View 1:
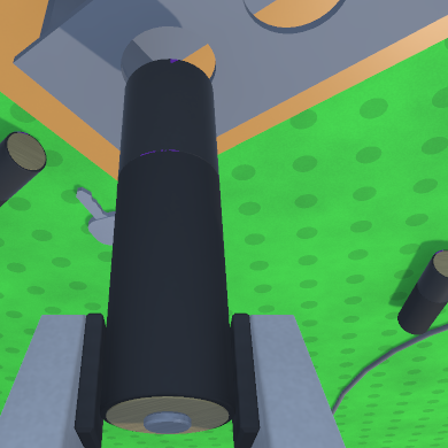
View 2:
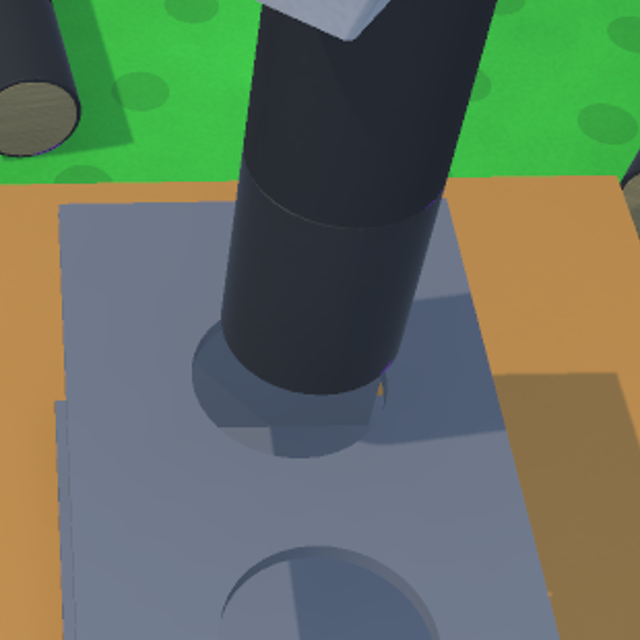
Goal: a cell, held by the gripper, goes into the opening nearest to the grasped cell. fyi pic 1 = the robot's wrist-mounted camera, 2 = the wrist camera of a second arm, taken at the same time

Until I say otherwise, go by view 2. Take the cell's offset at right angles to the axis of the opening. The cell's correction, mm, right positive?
-1.0 mm
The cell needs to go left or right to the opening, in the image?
Left
